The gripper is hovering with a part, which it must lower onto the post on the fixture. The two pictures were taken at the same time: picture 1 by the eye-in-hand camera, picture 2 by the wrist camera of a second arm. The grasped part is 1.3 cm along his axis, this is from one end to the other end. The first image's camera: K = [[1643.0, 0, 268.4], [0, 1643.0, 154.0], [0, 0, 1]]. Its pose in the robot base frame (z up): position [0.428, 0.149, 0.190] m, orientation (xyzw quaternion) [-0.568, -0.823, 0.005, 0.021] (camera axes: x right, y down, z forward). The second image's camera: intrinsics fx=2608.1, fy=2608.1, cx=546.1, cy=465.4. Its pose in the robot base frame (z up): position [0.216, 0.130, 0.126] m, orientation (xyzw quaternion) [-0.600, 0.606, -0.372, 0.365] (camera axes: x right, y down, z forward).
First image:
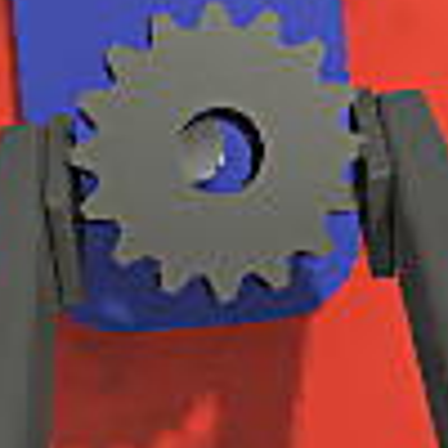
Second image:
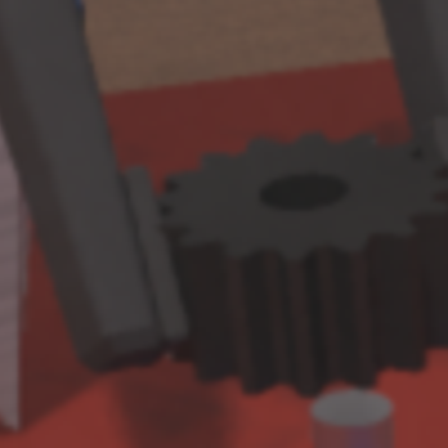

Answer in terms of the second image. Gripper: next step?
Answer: Tilt the part's rear end 3° to the right and 3° away from the viewer, pivoting on its leading end. Shift the part 3 mm to the right and 1 mm toward the viewer. Then push it straight on.
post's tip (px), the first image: [188, 143]
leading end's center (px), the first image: [211, 159]
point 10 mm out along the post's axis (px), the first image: [186, 139]
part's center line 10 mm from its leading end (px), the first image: [218, 152]
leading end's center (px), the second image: [317, 326]
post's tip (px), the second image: [352, 408]
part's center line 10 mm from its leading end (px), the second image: [306, 221]
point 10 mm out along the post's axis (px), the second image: [348, 303]
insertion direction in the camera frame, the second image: [0.00, 0.89, 0.46]
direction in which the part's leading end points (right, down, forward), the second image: [0.04, 0.86, 0.50]
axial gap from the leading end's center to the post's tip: 8 mm
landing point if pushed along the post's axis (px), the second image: [320, 404]
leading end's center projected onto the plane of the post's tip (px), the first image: [212, 161]
